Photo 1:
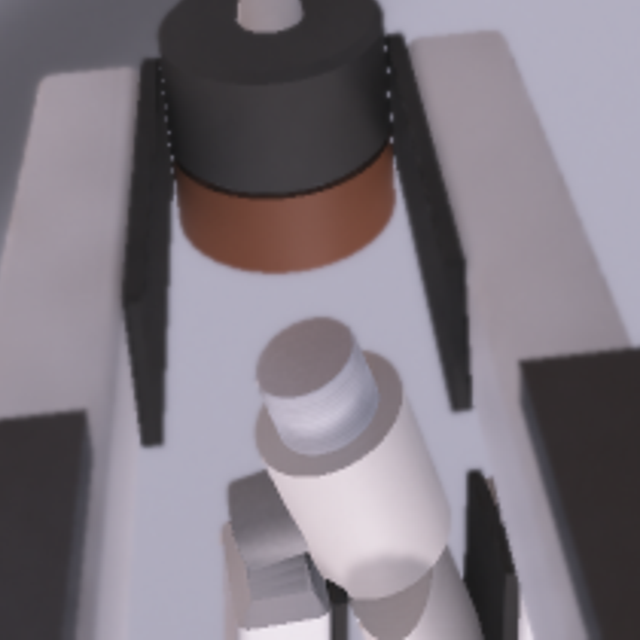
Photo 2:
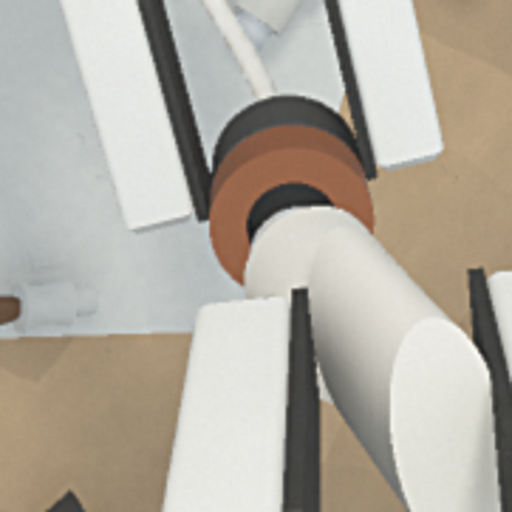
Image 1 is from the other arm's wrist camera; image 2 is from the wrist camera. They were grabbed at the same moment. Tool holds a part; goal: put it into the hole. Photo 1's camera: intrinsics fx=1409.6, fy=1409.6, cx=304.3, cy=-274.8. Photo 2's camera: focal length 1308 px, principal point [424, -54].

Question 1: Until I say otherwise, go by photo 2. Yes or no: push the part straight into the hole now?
No. Swing the part's back end 15° left and 3° away from the camera, pivoting on its tip. Shift the part 4.9 mm away from the camera. Then guide it straight in.
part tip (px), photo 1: [304, 355]
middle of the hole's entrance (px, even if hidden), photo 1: [287, 201]
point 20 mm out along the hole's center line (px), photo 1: [300, 344]
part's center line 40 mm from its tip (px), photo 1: [414, 603]
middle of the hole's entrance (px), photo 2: [292, 225]
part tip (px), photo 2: [292, 249]
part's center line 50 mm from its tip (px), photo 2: [438, 429]
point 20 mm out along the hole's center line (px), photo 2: [299, 289]
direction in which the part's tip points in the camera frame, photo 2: [-0.40, -0.17, 0.90]
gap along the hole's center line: 17.5 mm
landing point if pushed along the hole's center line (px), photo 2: [287, 196]
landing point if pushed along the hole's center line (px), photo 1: [292, 227]
